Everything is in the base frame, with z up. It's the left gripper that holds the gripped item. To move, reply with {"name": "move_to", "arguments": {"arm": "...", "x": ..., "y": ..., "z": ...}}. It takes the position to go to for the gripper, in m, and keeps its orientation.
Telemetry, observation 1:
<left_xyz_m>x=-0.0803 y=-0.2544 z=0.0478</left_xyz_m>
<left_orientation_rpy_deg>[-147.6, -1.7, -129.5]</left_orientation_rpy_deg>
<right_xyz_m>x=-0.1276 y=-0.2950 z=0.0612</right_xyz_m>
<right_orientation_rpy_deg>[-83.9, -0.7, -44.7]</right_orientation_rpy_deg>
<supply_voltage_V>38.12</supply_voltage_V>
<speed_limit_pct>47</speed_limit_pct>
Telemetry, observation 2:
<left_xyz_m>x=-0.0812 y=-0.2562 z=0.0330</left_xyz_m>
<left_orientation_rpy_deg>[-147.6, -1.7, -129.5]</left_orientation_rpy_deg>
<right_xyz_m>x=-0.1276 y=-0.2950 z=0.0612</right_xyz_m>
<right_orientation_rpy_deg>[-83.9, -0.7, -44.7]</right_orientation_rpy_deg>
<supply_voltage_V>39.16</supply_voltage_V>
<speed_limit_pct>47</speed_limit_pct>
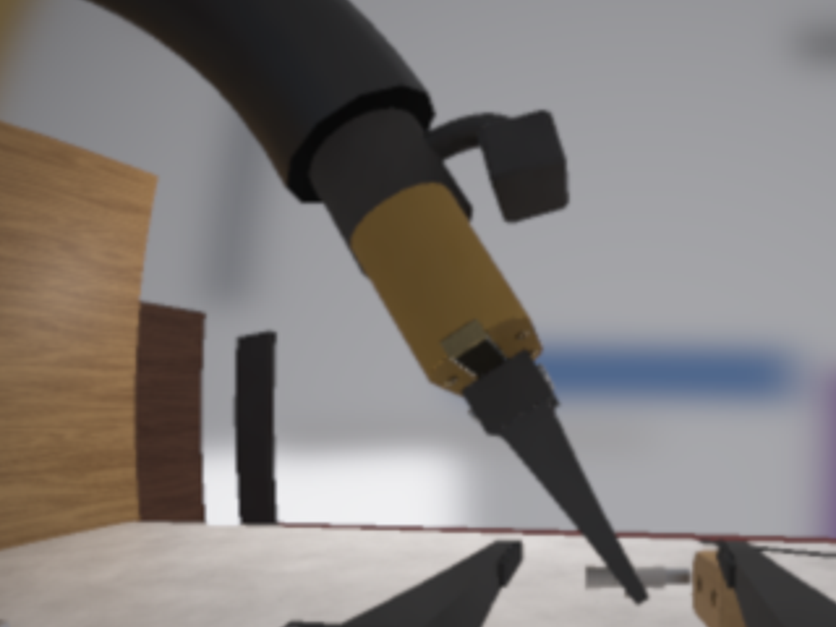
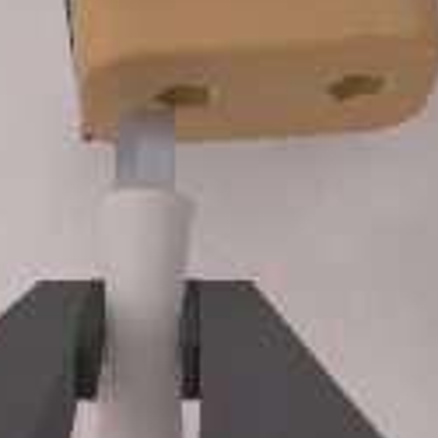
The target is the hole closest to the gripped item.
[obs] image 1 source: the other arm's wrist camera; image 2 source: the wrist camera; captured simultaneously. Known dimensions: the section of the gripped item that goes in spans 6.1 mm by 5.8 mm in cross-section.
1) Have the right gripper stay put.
{"name": "move_to", "arguments": {"arm": "right", "x": -0.1276, "y": -0.2950, "z": 0.0612}}
